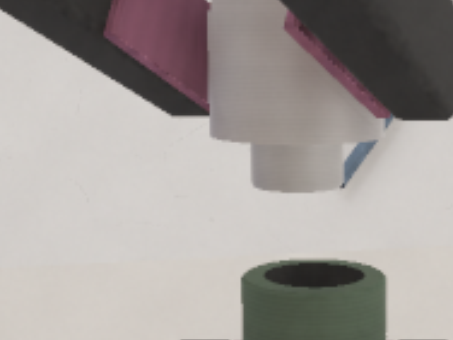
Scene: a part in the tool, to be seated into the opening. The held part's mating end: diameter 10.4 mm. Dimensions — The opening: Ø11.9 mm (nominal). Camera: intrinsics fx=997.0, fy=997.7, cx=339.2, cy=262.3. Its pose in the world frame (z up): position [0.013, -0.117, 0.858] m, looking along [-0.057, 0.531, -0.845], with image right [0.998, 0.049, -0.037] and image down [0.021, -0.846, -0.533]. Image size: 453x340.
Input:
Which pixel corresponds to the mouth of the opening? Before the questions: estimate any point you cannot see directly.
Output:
(314, 274)
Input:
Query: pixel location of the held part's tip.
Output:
(297, 185)
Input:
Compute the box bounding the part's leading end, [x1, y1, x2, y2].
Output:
[253, 179, 340, 192]
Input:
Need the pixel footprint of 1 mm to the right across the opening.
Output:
8.5
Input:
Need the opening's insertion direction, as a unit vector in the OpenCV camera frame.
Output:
[-0.01, 0.97, 0.23]
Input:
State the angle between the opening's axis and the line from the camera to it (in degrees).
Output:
76
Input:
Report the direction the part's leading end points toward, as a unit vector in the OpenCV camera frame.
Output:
[-0.01, 0.97, 0.23]
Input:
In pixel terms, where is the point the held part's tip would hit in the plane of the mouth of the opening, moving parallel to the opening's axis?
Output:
(297, 279)
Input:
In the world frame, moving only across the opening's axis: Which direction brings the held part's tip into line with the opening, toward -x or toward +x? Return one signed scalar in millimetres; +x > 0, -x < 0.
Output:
+1.7
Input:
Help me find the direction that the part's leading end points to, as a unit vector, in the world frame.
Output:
[0.00, -0.70, -0.71]
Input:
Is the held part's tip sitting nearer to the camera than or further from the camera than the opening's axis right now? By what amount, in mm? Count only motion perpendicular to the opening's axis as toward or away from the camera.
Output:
2.1 mm nearer
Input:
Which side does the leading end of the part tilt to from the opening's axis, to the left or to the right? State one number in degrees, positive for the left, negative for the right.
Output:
0
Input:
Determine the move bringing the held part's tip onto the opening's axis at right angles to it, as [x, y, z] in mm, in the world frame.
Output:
[1.7, 1.6, -1.6]
